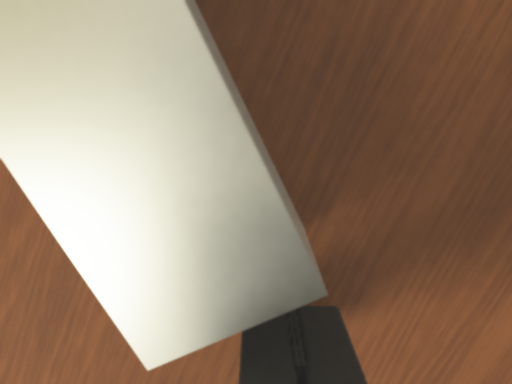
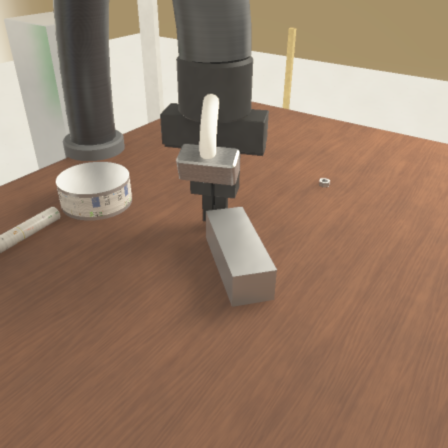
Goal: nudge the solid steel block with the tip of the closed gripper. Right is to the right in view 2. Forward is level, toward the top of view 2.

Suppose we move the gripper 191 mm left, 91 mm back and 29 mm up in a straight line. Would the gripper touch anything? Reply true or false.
false
